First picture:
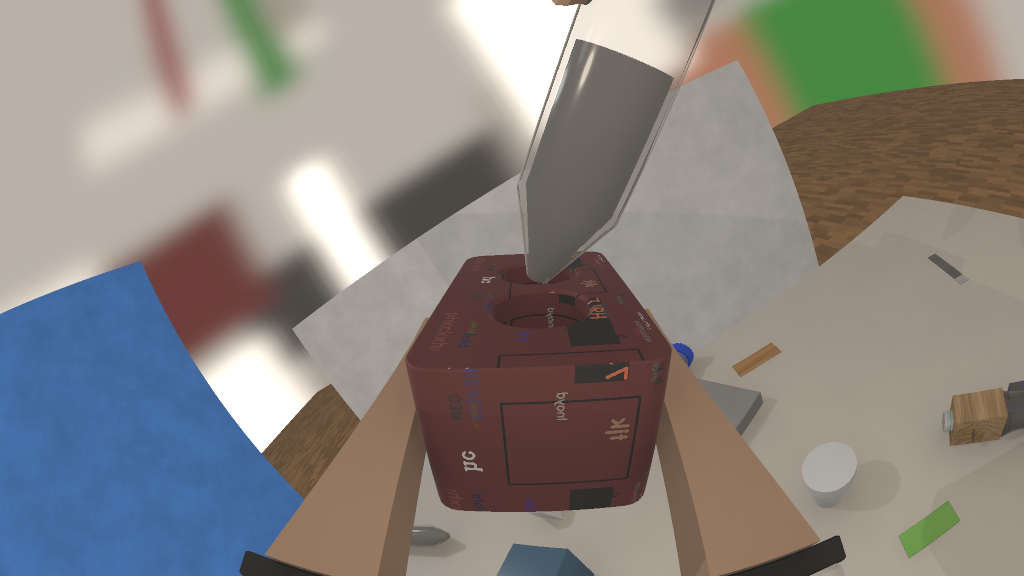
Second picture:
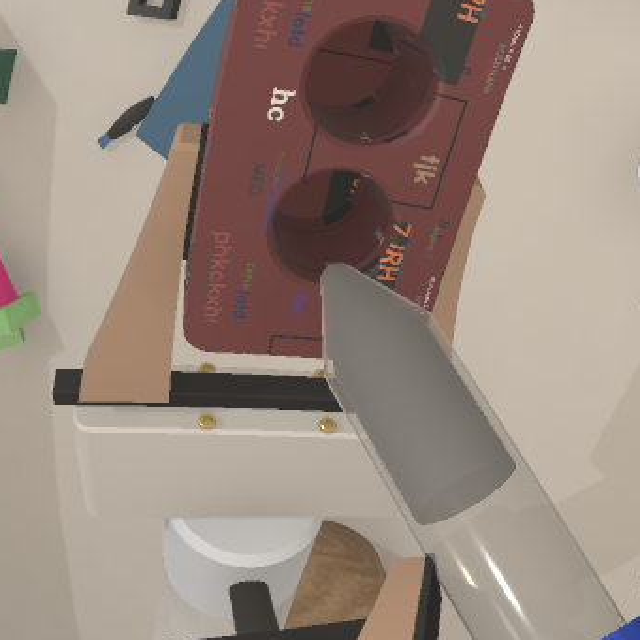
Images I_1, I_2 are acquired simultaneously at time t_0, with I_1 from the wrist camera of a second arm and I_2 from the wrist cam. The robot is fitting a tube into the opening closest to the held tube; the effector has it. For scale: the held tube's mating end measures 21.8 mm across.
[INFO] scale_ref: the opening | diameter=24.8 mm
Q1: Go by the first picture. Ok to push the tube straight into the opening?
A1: Not yet. Tilt the tube's back end 20.5° left and 19.1° away from the camera, pivoting on its leading end. Shift the tube 5 mm away from the camera. Then slide it straight in.
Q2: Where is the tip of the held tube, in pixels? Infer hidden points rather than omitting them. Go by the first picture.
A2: (537, 275)
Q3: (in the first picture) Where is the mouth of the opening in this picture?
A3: (540, 305)
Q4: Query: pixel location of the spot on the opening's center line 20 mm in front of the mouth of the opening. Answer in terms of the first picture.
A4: (537, 226)
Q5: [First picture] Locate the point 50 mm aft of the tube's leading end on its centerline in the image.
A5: (624, 58)
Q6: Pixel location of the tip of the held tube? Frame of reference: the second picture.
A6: (334, 272)
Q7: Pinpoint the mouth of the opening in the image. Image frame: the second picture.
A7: (334, 230)
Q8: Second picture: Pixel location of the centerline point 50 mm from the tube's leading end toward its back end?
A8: (465, 491)
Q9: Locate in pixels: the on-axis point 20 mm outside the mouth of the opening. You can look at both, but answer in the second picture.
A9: (352, 272)
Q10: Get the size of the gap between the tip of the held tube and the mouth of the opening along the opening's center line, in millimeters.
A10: 9 mm
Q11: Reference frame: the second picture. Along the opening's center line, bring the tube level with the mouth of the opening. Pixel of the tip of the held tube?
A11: (327, 253)
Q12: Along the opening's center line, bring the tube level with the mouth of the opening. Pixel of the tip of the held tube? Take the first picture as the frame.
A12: (539, 313)
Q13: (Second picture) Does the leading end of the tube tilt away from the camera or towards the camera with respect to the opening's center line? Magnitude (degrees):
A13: Towards, 26.8°
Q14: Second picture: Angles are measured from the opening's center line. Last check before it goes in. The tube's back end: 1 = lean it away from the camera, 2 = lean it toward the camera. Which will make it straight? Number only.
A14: 2
